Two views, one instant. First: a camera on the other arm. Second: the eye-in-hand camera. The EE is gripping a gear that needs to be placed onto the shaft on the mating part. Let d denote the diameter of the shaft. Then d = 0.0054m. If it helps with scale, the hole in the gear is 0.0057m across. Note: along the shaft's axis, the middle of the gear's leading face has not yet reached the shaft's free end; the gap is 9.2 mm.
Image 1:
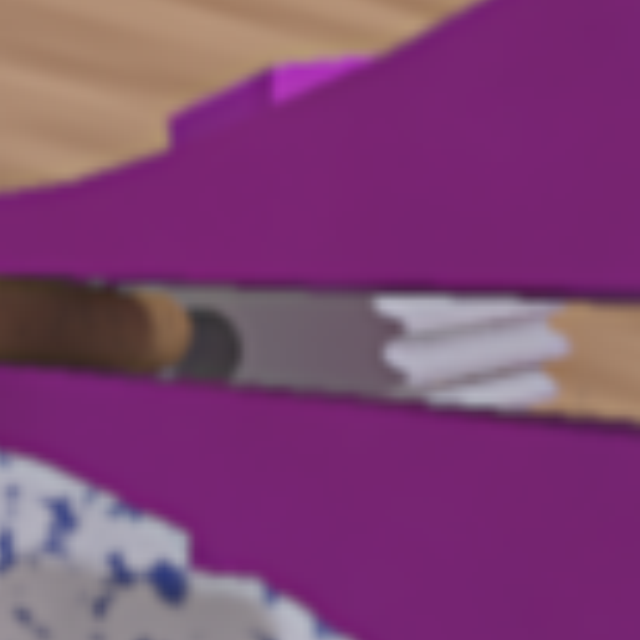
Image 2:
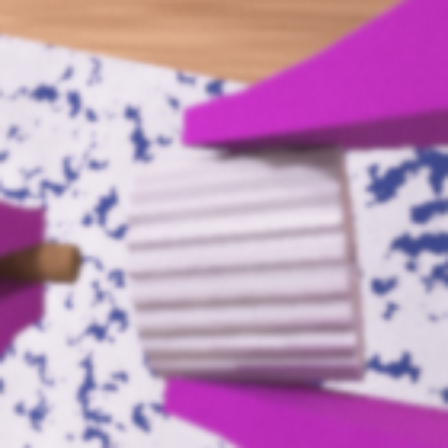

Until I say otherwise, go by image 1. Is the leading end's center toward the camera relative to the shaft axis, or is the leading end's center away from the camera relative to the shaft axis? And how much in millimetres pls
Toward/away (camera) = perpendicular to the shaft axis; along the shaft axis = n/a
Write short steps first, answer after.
Image 1: leading end at [201, 347], shaft at [152, 332]
Image 2: leading end at [157, 272], shaft at [76, 264]
Let g be the gap along the axis, d the offset away from image 1's camera, and s the offset downward in image 1
s ≈ 0.7 mm
In image 1 it looks 3.1 mm out along the axis: 0.54 g - 0.84 d = 3.1
In image 2 it looks 9.5 mm out along the axis: 0.95 g + 0.3 d + 0.05 s = 9.5
Solving: g = 9.3 mm, d = 2.3 mm
Answer: 2.3 mm away
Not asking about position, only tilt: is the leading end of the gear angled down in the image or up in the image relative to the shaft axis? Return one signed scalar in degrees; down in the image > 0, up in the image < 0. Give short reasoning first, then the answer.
Leading end at [201, 347]
20 mm back along its center line: [361, 321]
If it were straight, that would be at [360, 360]
The difference has a component of 39.2 px up in the image
At about 13.35 px/mm, that's 39.2 / 13.35 = 2.9 mm
Its back end leans asin(2.9 / 20) = 8° that way, so its leading end points down in the image
Answer: 8
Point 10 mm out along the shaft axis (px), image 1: [242, 341]
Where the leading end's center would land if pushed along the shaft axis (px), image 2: [82, 267]
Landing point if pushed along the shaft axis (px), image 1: [118, 340]
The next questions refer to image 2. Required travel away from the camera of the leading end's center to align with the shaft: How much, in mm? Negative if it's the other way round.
-2.4
